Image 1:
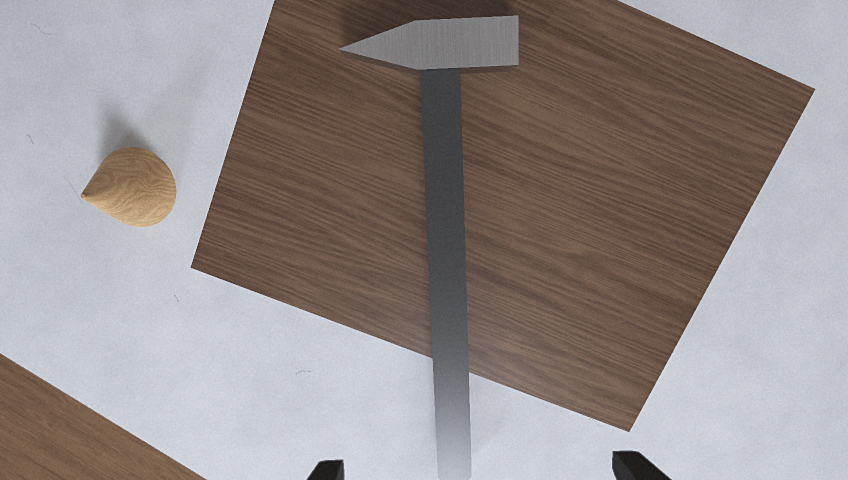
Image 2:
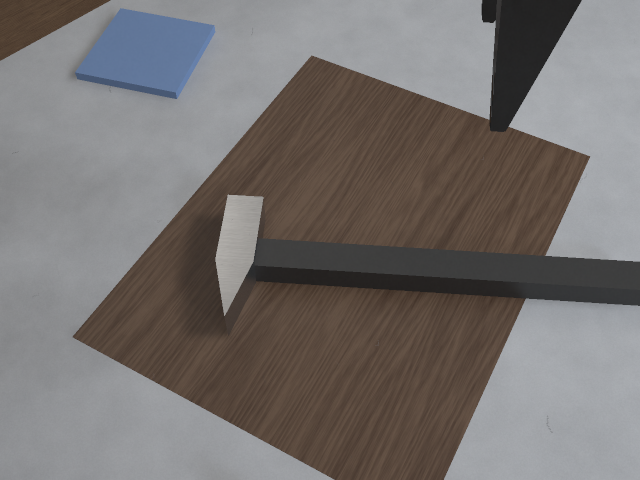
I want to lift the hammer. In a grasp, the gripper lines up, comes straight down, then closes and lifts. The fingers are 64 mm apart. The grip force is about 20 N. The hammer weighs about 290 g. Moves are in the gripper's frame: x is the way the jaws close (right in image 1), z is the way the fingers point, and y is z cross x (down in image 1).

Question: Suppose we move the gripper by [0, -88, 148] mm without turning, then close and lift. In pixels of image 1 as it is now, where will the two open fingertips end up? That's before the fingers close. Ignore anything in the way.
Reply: [380, 119] and [506, 114]

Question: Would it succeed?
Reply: Yes
